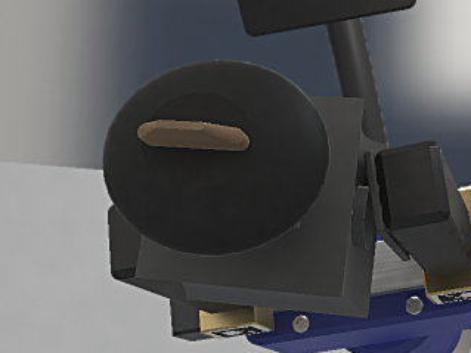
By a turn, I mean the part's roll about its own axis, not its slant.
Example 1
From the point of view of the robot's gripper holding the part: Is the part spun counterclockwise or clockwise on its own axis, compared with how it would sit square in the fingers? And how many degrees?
14° counterclockwise

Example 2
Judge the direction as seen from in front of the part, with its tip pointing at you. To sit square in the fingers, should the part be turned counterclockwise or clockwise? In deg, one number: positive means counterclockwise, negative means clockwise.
14

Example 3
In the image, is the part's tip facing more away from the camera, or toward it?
Toward
